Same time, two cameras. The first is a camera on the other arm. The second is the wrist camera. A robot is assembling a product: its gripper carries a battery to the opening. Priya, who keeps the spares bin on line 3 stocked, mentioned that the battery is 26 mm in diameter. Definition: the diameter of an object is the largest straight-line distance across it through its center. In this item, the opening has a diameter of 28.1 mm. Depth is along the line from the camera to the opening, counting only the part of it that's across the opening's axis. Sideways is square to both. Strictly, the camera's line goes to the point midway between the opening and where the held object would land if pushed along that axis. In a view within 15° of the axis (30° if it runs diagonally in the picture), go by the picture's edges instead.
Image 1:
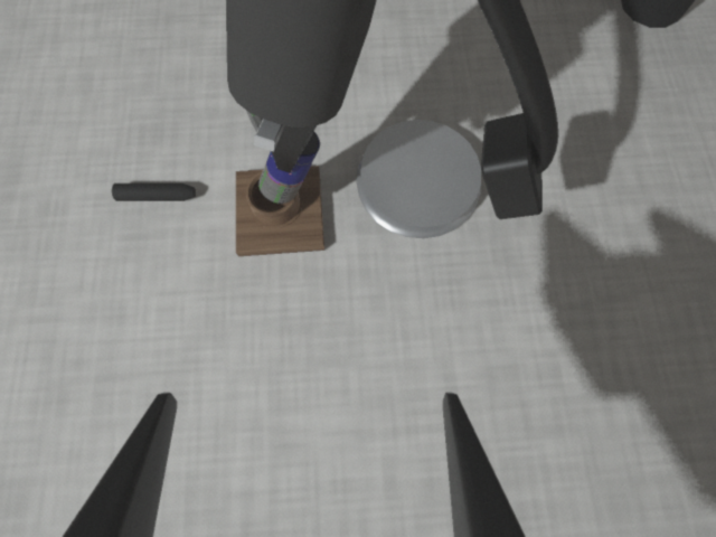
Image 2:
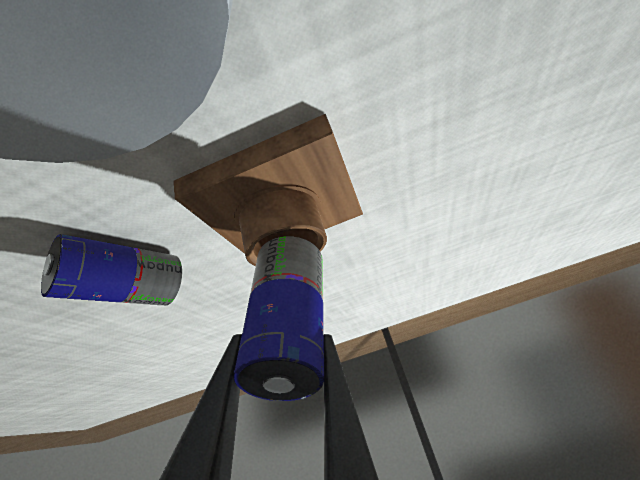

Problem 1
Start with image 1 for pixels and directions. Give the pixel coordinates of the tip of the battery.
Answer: [278, 187]
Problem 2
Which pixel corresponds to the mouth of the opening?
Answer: [271, 191]
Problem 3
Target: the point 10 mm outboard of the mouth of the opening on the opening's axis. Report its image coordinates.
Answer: [269, 184]
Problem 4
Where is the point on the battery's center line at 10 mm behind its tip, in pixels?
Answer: [281, 178]
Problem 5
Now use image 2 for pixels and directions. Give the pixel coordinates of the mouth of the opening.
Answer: [287, 249]
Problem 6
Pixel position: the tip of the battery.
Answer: [290, 260]
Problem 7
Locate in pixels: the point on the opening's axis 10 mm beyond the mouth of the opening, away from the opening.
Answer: [292, 270]
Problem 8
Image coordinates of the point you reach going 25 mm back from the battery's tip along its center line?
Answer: [285, 311]
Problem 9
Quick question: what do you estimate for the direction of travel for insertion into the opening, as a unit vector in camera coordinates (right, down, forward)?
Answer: [-0.26, -0.84, 0.48]
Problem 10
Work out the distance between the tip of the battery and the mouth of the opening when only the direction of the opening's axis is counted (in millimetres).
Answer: 8.4
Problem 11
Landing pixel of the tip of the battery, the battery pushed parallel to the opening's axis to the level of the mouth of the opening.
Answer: [285, 242]
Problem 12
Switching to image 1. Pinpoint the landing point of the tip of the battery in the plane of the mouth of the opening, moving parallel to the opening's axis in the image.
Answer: [279, 192]
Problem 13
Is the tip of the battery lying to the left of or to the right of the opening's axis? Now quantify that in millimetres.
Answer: 5.1 mm right
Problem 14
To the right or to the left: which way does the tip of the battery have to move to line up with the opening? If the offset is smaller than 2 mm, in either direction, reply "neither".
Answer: Left
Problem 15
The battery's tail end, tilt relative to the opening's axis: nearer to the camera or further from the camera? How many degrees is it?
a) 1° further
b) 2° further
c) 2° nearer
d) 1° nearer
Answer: b
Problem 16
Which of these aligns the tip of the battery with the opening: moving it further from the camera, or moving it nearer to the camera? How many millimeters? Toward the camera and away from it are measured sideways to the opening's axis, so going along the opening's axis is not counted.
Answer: 3.1 mm further
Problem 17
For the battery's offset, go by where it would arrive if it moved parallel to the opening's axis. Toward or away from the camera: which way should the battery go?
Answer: Away from the camera
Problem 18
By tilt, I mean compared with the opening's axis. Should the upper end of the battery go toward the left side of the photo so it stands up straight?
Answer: Yes
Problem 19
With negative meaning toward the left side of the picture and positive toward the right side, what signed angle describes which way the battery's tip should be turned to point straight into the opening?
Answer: +24°
